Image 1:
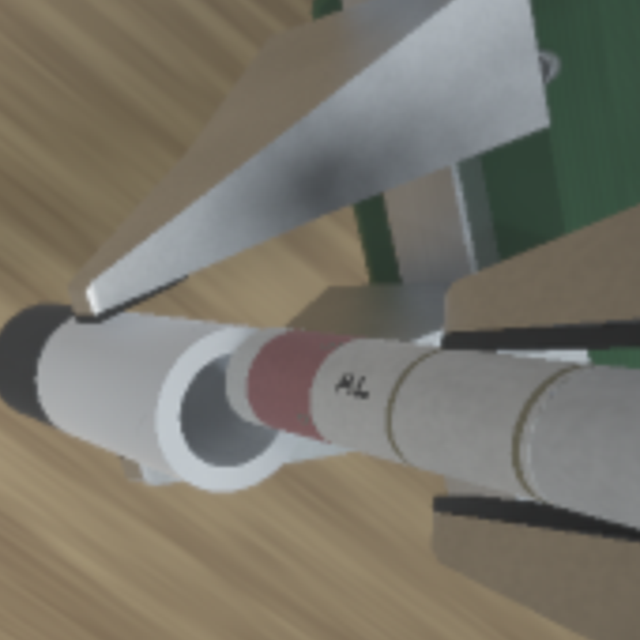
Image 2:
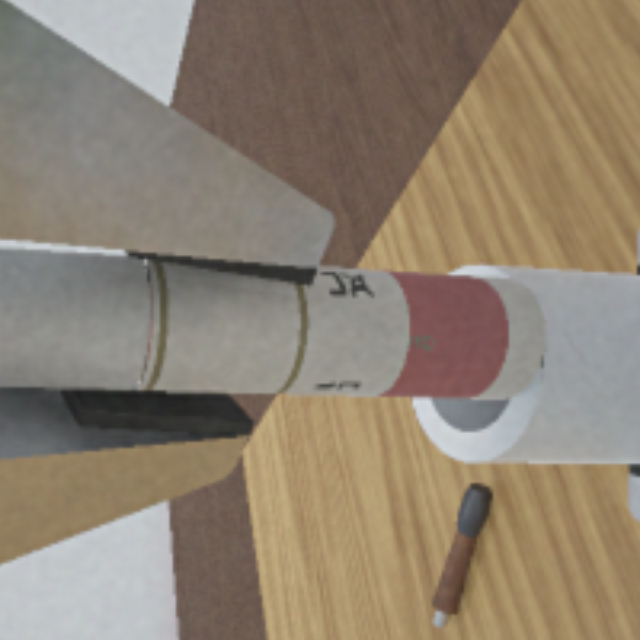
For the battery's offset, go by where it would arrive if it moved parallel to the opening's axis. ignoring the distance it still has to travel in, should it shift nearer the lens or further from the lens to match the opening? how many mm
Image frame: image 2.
further from the lens, 5 mm
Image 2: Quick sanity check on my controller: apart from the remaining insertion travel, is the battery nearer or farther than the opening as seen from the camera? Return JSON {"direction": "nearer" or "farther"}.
{"direction": "nearer"}
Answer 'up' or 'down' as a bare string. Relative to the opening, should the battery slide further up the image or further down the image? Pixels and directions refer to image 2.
down
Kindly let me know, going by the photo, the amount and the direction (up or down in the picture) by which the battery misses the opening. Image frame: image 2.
Up, 2 mm
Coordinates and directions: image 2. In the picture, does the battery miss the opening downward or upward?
It misses upward in the picture.
